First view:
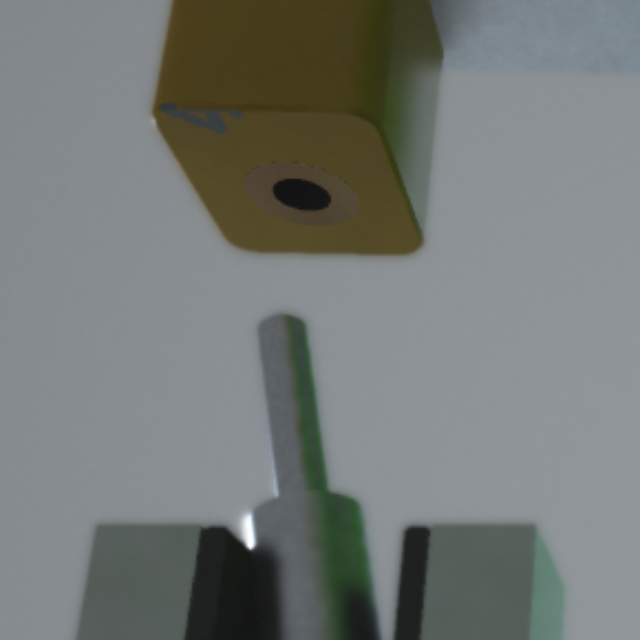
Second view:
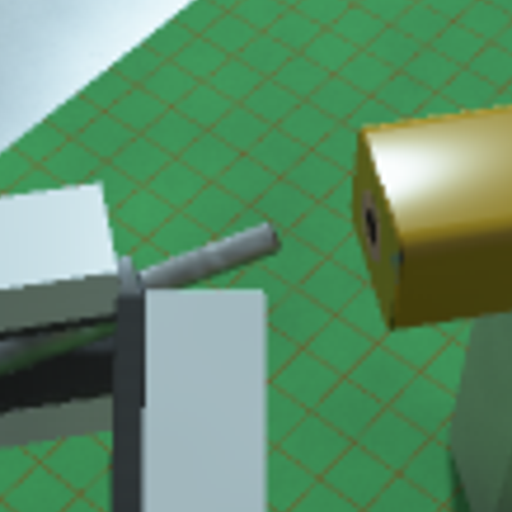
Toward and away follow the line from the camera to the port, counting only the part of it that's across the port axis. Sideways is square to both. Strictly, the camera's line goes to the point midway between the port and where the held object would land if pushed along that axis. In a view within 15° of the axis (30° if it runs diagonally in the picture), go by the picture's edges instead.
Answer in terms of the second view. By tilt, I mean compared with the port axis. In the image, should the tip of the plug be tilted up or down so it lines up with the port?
down
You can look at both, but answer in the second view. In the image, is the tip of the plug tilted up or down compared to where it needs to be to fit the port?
up
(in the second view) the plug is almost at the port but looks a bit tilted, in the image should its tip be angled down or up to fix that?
its tip should be angled down.
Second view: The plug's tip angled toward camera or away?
toward
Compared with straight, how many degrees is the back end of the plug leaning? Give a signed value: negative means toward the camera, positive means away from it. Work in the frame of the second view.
+8°
